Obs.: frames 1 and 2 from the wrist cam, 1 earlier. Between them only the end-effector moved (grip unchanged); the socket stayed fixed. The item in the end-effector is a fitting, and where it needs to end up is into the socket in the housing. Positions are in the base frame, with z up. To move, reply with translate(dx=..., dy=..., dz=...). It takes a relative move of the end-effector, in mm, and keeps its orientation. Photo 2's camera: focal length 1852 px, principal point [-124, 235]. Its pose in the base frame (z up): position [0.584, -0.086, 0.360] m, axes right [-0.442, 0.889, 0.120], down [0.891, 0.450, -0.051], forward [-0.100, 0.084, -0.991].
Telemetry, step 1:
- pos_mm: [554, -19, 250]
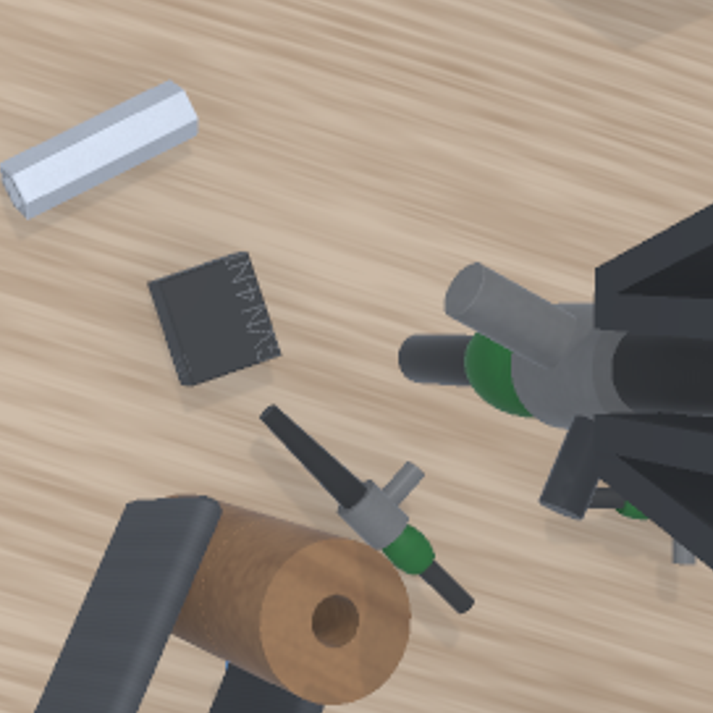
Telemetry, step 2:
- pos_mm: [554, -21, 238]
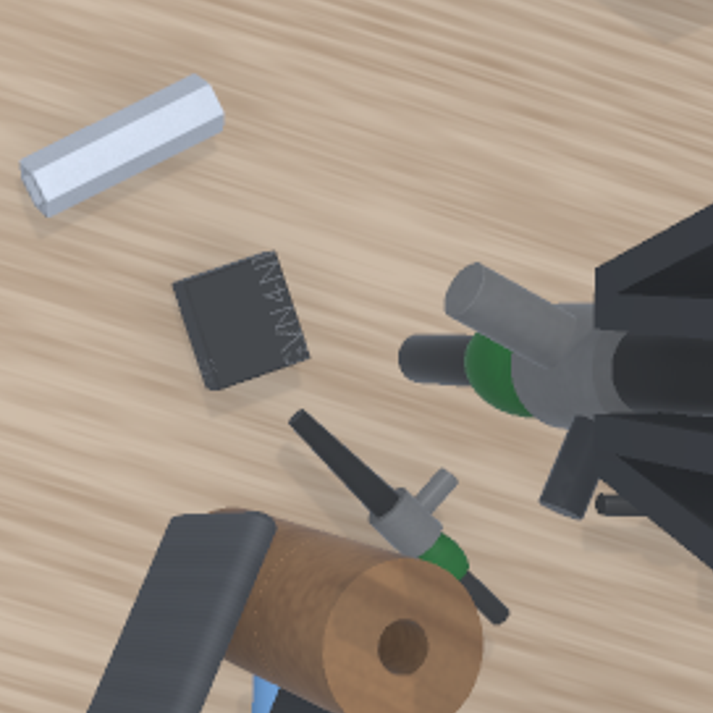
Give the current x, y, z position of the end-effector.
[554, -21, 238]
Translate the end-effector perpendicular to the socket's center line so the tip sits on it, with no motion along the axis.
translate(dx=23, dy=11, dz=-1)
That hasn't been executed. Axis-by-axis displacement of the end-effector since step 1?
[0, -2, -12]
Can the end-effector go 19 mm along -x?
translate(dx=-19, dy=0, dz=0)
